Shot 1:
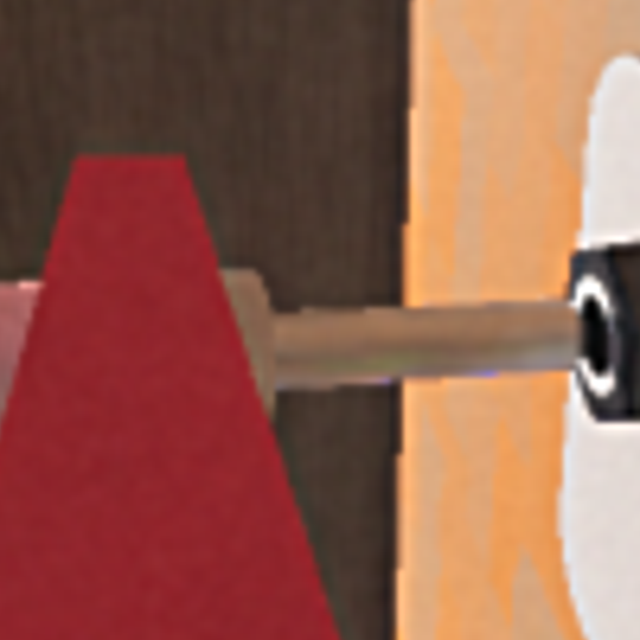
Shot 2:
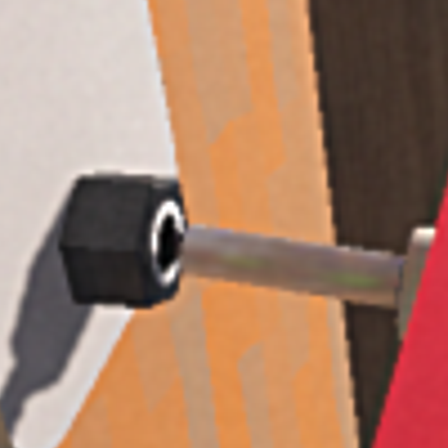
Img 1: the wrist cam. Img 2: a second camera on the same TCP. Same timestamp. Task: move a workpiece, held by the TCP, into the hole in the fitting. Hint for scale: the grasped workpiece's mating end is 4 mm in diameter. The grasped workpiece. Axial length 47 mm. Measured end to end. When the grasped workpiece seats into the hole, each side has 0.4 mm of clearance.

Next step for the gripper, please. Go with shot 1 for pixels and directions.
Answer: Swing the workpiece's tail end 3.5° down in the image and 3.0° away from the camera, pivoting on its tip. Then slide it straight in.
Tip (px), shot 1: (575, 334)
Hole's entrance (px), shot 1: (595, 335)
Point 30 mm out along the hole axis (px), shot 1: (52, 402)
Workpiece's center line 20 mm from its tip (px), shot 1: (218, 354)
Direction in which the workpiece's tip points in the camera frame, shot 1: [0.98, -0.05, 0.18]
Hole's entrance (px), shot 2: (166, 243)
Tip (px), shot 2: (181, 248)
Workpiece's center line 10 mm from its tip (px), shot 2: (307, 267)
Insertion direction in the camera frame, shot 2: [-0.98, -0.08, 0.16]
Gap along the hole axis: 1.2 mm
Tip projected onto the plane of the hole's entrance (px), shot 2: (167, 246)
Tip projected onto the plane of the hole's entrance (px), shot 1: (596, 331)
